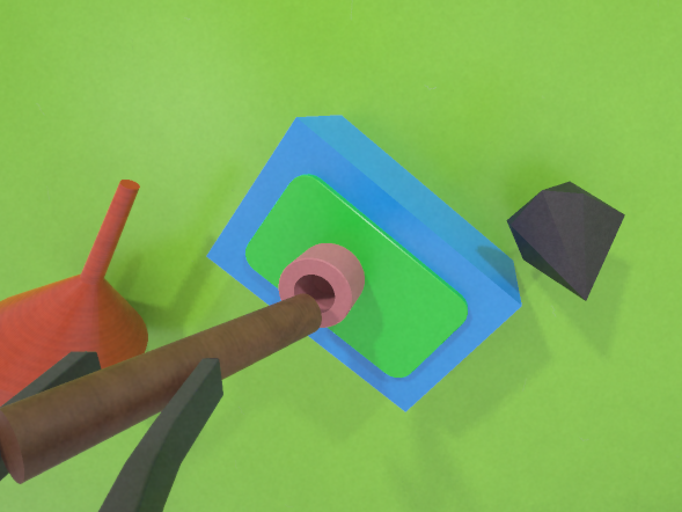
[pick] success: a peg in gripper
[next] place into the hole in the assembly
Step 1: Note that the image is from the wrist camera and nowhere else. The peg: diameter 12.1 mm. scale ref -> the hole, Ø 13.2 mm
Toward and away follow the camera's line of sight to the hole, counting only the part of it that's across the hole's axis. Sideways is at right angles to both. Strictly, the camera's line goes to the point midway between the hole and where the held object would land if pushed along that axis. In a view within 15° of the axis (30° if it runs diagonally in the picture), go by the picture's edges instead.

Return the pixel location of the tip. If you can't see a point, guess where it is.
[306, 313]
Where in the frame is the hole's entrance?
[314, 294]
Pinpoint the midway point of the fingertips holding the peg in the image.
[155, 367]
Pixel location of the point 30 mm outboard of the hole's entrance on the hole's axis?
[260, 353]
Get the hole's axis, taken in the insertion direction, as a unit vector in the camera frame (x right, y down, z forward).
[0.15, -0.30, 0.94]
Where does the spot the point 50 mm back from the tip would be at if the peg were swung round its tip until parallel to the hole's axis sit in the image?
[179, 459]
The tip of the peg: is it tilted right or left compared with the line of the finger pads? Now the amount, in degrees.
Right, 31°
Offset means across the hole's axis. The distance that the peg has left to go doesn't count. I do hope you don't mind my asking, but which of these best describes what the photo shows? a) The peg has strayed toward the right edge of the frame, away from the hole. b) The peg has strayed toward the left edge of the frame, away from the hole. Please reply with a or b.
a
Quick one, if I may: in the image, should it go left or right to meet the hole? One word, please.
left
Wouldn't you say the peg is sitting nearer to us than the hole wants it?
No
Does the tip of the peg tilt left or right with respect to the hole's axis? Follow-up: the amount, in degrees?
Right, 20°
